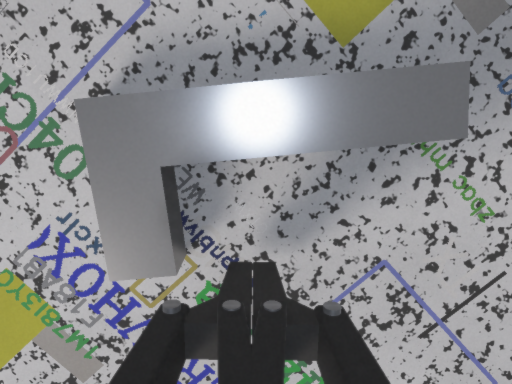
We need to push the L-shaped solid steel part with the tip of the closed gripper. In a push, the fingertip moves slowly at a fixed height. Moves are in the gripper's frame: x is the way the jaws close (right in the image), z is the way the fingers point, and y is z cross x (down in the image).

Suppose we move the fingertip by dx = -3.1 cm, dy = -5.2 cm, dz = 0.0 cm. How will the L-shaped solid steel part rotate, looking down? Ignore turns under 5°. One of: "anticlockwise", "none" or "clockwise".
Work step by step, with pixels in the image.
The push goes from [252, 275] to [156, 119].
In the image, it goes mostly up.
The center of mass is at [239, 142].
The push's line passes left of the center of mass.
Pushing up, left of the center of mass, turns it clockwise.
Answer: clockwise
